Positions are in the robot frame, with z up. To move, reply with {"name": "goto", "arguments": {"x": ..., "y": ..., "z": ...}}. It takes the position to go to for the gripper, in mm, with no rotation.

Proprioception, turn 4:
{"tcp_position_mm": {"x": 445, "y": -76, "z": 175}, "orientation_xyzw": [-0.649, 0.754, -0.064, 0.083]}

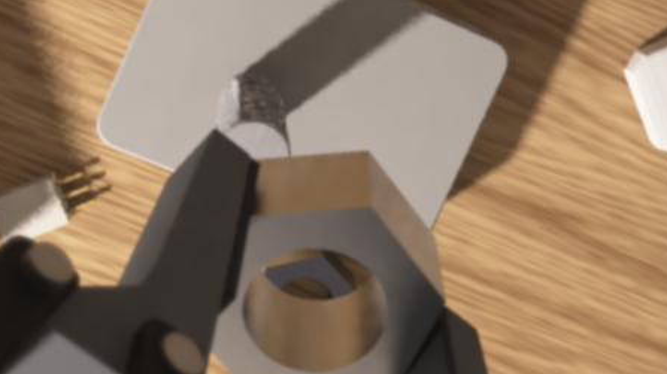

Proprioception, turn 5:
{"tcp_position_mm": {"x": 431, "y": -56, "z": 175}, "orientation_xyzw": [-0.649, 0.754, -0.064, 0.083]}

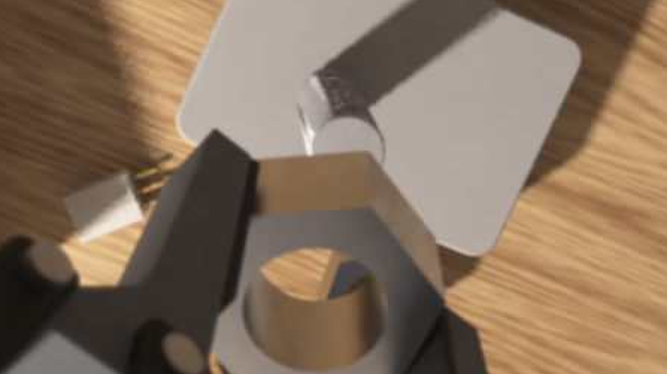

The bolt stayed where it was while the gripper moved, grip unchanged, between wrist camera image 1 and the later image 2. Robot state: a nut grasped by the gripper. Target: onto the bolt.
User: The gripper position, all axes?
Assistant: {"x": 431, "y": -56, "z": 175}
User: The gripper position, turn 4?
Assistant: {"x": 445, "y": -76, "z": 175}
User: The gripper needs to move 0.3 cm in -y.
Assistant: {"name": "goto", "arguments": {"x": 431, "y": -59, "z": 175}}
